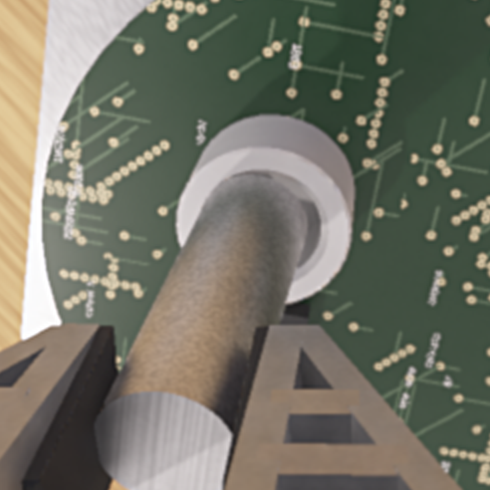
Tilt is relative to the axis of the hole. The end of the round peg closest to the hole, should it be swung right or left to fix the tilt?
It should be swung left.
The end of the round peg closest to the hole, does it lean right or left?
It leans right.
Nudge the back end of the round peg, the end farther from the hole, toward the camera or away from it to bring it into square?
Toward the camera
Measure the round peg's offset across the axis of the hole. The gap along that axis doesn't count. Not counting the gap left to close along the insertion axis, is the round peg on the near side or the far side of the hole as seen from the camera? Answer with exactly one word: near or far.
near
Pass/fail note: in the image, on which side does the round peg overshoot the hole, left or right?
Left
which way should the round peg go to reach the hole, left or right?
right
